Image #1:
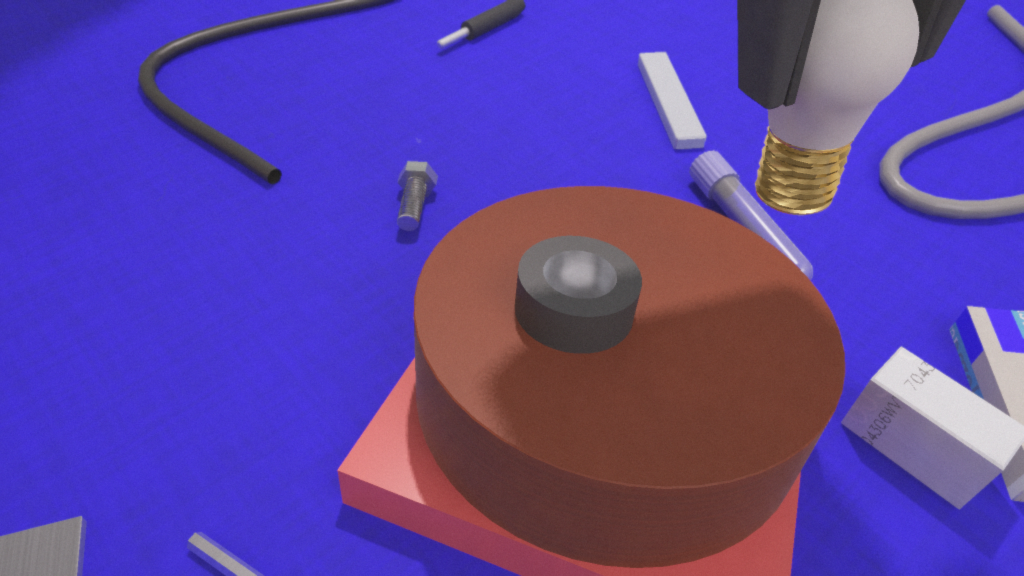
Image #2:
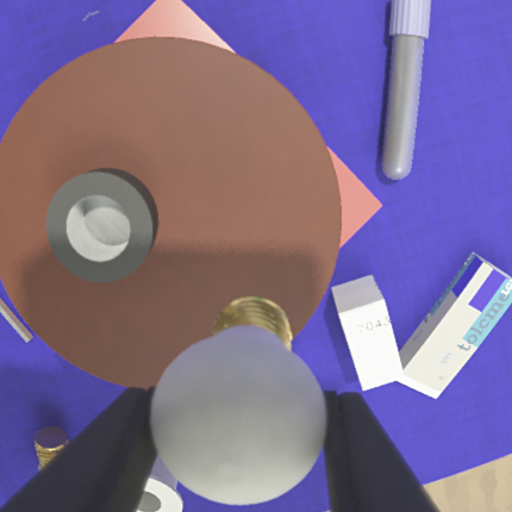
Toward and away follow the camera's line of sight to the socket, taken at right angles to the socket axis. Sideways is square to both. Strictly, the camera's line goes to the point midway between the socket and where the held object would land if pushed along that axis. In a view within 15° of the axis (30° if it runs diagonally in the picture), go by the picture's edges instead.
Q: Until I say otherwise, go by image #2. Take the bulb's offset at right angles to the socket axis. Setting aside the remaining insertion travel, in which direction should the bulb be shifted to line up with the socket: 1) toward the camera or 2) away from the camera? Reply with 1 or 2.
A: 1
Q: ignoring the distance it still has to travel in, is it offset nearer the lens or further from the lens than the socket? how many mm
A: further from the lens, 1 mm
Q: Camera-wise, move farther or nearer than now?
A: Nearer
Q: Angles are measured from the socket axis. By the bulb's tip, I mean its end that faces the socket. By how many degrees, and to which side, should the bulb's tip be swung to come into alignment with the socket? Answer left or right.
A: 6.8 degrees, left
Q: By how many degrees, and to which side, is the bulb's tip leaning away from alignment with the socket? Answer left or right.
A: 6.8 degrees, right
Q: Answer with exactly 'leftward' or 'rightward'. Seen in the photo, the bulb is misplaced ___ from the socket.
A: rightward
